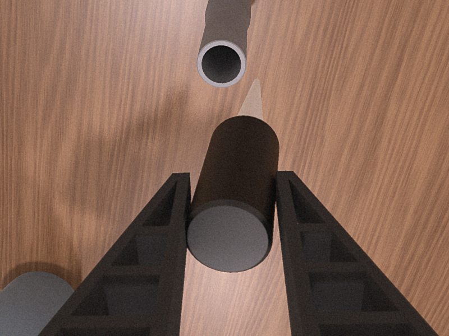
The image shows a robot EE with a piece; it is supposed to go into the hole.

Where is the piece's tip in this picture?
(256, 81)
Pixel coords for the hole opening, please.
(221, 64)
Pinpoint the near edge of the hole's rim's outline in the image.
(222, 45)
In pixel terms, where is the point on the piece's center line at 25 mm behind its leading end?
(251, 109)
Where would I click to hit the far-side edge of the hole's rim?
(220, 83)
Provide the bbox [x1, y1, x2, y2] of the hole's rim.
[201, 45, 241, 83]
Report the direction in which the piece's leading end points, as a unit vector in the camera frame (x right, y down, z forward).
[0.11, -0.49, 0.87]
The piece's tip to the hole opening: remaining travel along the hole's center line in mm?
14.3 mm
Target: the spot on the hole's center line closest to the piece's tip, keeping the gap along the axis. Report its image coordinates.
(219, 77)
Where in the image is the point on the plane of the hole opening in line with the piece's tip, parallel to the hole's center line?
(256, 68)
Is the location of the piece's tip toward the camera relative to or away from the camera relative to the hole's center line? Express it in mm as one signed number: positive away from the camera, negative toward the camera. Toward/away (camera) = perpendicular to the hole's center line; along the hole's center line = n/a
0.7
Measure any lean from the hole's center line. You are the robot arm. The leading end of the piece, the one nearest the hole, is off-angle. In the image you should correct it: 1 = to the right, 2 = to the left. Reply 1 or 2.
2
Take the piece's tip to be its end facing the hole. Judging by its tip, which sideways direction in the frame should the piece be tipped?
Left
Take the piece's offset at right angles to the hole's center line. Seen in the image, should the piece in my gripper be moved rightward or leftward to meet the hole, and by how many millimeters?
Leftward, 13.4 mm
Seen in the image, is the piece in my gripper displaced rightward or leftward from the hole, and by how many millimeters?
Rightward, 13.4 mm
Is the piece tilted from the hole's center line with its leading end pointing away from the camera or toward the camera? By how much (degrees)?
0°
